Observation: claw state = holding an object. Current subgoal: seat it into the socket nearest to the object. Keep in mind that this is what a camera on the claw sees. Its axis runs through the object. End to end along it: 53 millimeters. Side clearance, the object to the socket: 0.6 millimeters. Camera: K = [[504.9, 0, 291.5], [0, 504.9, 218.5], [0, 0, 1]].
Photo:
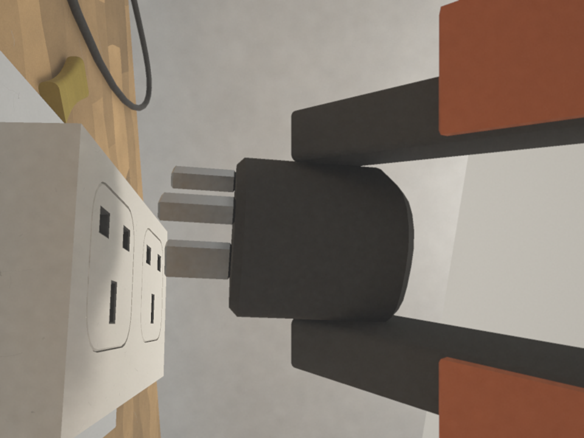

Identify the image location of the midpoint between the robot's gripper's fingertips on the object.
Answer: [318, 238]
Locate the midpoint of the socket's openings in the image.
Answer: [114, 270]
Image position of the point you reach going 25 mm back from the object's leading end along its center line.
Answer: [272, 234]
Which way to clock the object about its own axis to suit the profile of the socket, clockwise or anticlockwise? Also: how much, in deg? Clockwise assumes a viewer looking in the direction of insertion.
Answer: clockwise, 32°
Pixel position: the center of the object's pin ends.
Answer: [165, 228]
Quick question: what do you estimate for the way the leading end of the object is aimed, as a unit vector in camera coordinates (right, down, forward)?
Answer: [-0.99, -0.06, -0.13]
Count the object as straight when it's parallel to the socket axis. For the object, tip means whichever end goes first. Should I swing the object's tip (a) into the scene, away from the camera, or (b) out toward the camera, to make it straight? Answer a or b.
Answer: a
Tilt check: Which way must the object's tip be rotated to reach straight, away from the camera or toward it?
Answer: The tip must be rotated 2° away from the camera.
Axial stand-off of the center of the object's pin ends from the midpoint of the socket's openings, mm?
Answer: 13 mm
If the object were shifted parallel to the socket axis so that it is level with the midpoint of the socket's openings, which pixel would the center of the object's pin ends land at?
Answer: [110, 229]
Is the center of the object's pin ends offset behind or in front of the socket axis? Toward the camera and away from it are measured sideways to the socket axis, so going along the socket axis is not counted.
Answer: in front
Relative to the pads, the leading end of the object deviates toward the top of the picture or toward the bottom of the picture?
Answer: up
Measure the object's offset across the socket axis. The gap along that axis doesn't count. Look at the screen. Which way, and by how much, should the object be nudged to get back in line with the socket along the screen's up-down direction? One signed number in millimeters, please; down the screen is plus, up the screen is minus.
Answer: +10 mm
